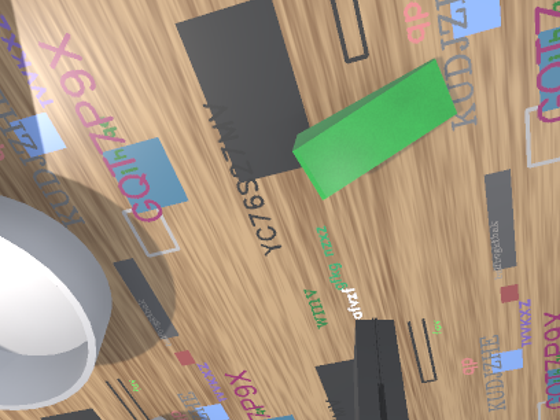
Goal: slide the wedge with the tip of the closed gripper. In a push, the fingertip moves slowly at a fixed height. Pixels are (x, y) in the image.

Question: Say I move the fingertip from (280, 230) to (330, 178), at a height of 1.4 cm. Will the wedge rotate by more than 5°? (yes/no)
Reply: no
